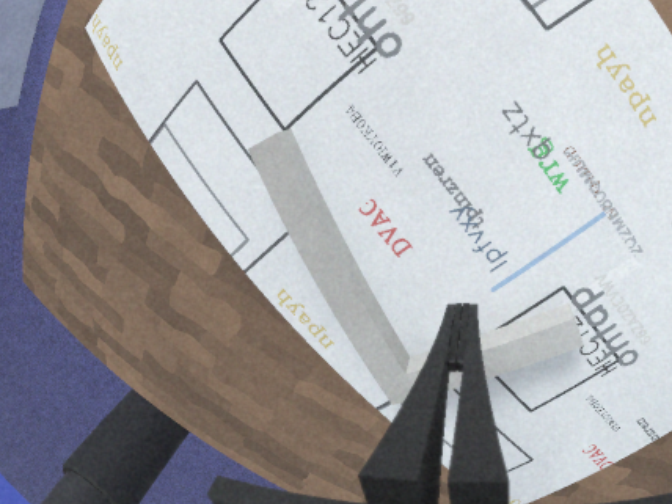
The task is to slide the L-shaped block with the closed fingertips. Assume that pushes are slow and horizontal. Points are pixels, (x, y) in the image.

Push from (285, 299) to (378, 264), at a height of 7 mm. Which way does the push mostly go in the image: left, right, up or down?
right

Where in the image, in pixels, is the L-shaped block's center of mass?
(397, 308)

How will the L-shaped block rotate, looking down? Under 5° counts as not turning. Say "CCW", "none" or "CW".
CW
